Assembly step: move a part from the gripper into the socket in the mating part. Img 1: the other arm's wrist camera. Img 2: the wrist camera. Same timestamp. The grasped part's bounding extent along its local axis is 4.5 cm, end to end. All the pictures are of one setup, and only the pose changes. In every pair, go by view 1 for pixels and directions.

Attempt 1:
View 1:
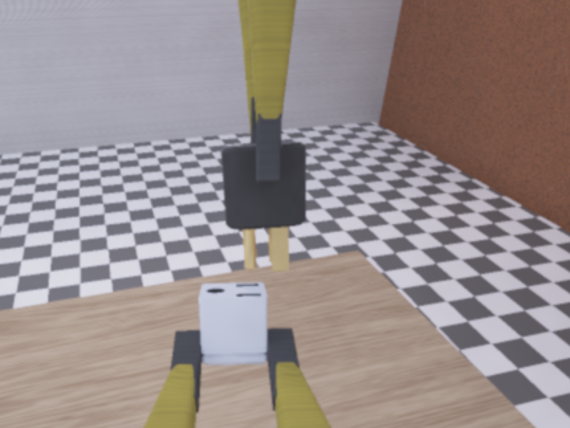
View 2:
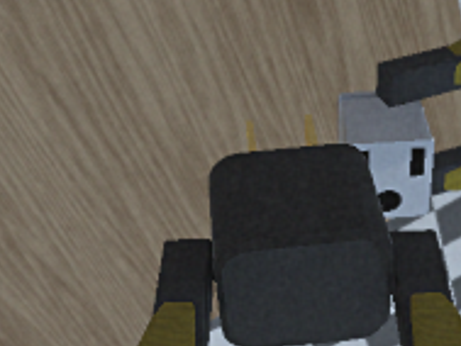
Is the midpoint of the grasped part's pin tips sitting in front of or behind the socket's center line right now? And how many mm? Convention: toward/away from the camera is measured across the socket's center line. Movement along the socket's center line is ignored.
Behind, 25.4 mm

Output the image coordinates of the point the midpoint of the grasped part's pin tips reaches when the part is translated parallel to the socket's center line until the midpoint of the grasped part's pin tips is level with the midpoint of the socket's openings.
(265, 272)

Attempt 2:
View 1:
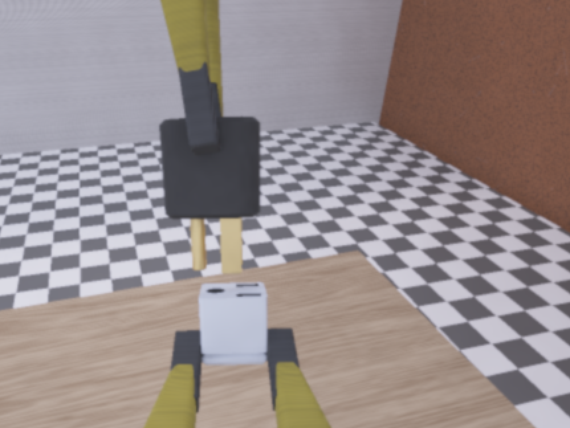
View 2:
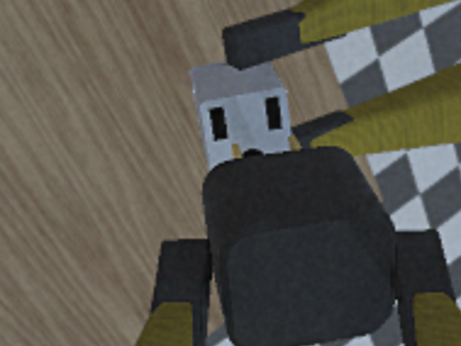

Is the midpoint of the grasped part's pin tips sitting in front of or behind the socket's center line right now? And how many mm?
In front, 1.7 mm

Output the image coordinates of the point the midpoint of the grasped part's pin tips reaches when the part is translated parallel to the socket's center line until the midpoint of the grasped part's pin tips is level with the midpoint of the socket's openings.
(218, 291)
